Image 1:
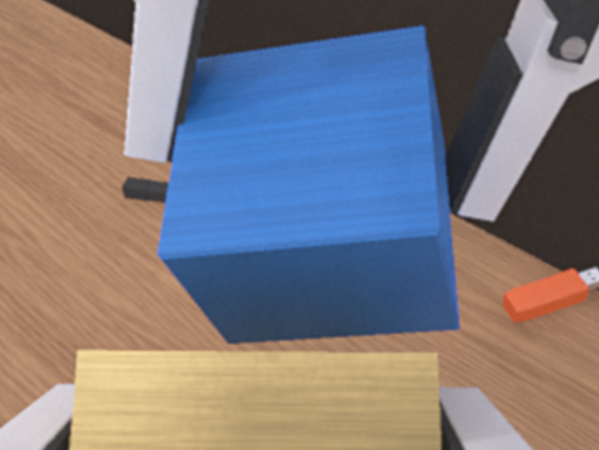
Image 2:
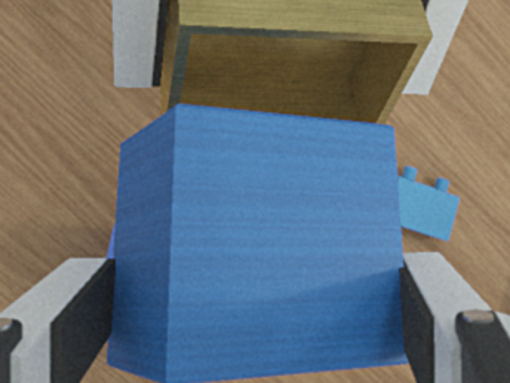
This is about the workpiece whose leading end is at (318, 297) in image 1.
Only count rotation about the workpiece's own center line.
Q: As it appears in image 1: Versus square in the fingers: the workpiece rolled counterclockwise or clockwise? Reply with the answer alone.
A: Counterclockwise
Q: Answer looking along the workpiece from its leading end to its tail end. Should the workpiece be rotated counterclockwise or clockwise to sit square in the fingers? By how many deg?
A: Clockwise, 28°
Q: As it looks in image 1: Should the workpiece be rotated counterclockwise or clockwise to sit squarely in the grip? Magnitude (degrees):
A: Clockwise, 28°
